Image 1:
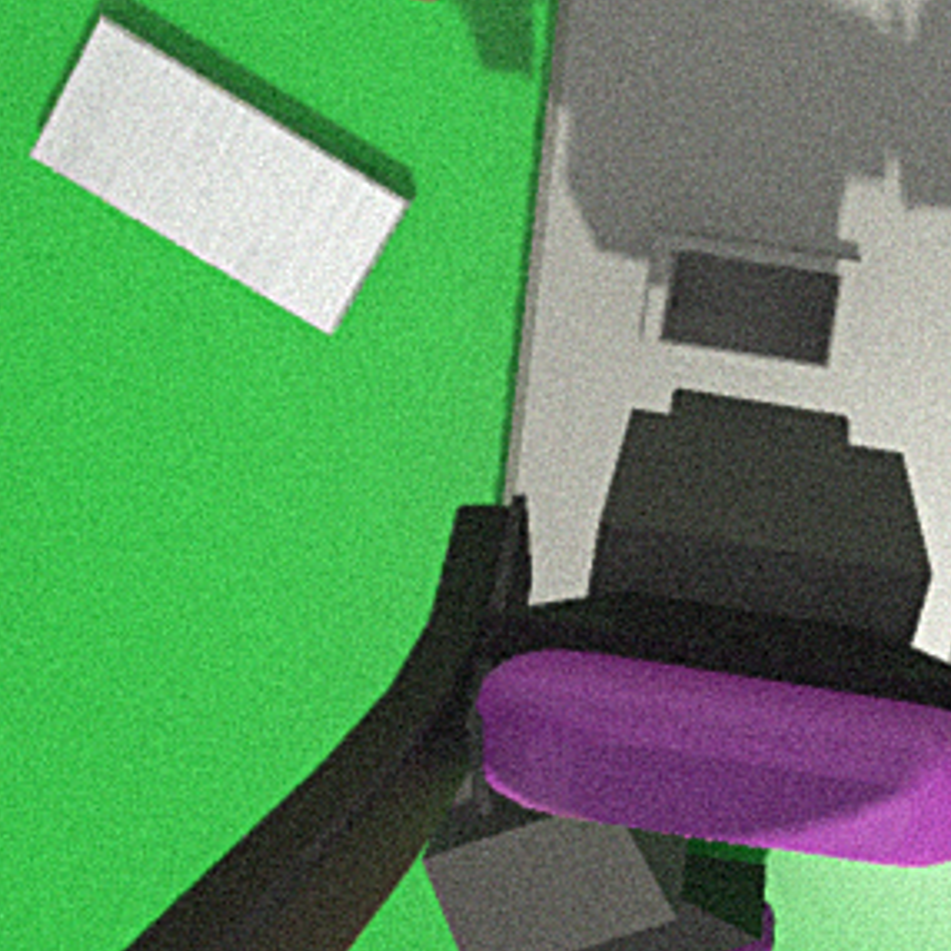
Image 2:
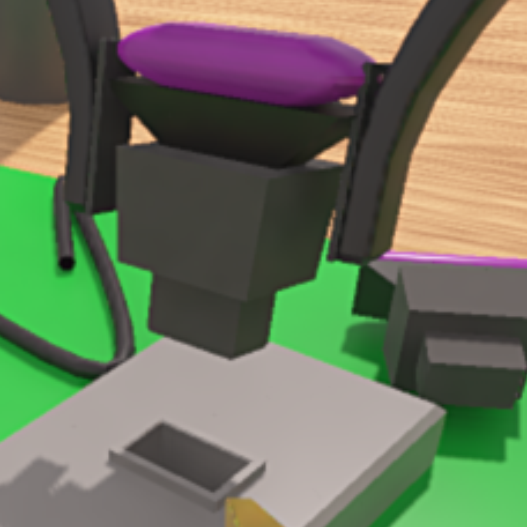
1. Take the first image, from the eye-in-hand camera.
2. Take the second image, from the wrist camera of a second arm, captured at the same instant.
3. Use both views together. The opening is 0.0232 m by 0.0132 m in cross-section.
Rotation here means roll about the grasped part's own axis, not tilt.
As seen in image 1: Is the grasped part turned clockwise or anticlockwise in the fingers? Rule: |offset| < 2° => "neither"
clockwise

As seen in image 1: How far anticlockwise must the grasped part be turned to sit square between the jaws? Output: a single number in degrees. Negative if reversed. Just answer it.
10

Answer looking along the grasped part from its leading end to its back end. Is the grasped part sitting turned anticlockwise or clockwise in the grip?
anticlockwise

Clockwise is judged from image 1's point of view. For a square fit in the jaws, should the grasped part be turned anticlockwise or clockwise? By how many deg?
anticlockwise, 10°
